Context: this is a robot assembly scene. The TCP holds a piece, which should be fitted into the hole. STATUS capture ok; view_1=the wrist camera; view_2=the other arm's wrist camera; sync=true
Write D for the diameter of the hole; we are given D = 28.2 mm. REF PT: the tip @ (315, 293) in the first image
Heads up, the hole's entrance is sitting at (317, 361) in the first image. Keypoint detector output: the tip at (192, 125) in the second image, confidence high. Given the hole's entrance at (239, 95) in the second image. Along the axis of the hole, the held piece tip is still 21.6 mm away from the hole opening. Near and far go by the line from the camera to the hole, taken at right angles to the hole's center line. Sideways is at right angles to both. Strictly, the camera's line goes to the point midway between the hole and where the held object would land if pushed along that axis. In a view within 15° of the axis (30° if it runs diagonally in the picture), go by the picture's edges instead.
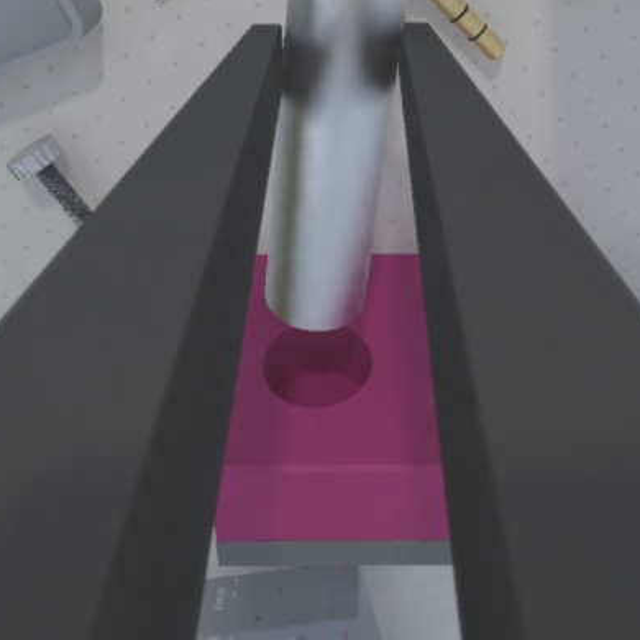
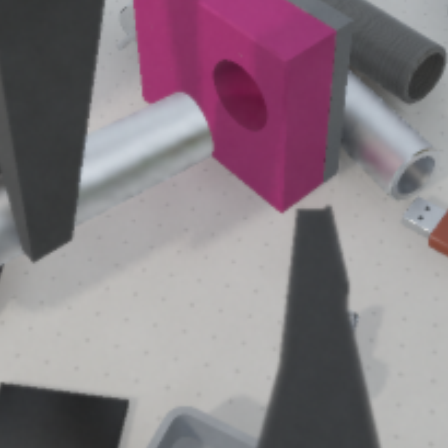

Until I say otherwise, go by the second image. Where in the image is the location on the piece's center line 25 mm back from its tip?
(128, 156)

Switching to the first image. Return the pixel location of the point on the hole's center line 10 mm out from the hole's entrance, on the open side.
(316, 330)

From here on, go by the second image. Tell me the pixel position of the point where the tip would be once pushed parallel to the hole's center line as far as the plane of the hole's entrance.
(239, 95)

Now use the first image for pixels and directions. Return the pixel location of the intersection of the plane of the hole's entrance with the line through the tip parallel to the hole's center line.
(317, 361)

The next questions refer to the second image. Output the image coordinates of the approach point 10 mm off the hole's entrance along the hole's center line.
(218, 109)

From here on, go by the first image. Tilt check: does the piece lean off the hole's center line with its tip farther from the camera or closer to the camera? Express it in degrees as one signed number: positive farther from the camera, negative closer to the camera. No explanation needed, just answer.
1

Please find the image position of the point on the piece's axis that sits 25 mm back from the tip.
(324, 207)

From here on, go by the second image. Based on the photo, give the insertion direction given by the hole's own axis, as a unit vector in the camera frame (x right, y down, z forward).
[0.75, -0.42, 0.51]
